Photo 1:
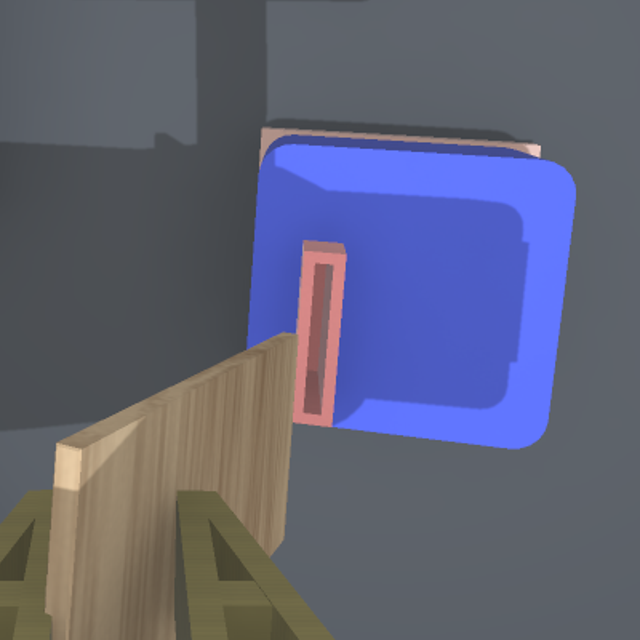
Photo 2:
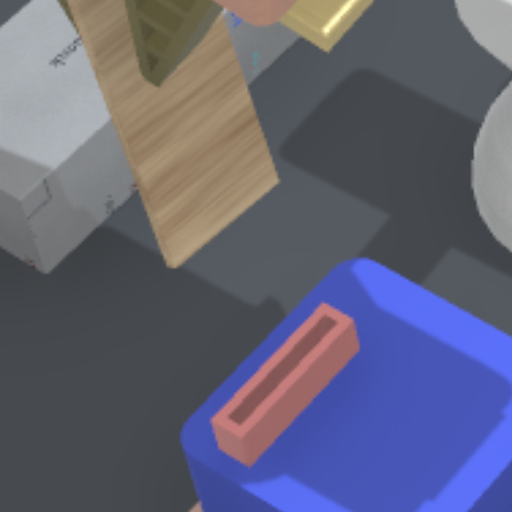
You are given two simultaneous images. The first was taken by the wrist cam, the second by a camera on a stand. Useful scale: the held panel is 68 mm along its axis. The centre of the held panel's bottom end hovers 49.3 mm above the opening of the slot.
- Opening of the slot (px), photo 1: [318, 340]
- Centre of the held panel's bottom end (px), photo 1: [283, 434]
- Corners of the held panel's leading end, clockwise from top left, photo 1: [283, 331], [299, 334], [284, 538], [268, 534]
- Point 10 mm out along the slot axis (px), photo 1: [319, 355]
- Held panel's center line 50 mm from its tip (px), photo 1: [148, 555]
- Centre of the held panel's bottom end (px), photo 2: [224, 223]
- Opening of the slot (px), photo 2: [283, 369]
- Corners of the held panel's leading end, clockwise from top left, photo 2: [167, 266], [271, 180], [279, 182], [175, 269]
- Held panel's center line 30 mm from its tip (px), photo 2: [183, 110]
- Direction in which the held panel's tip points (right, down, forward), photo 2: [0.20, 0.80, 0.56]
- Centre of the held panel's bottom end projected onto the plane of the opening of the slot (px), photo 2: [258, 356]
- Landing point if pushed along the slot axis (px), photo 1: [286, 338]
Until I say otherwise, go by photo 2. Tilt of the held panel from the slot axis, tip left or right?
Right
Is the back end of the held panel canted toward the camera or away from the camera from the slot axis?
Away
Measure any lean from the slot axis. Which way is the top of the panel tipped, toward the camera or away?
away
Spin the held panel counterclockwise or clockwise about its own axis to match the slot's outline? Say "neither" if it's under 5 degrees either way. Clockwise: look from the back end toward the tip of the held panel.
neither
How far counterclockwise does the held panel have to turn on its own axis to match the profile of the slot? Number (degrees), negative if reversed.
-1
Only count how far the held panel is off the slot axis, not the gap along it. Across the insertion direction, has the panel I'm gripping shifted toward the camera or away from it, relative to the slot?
It has shifted away from the camera.
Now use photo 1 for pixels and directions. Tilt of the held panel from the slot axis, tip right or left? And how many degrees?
Right, 16 degrees
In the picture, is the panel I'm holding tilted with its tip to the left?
No
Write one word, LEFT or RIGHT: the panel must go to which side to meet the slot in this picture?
RIGHT
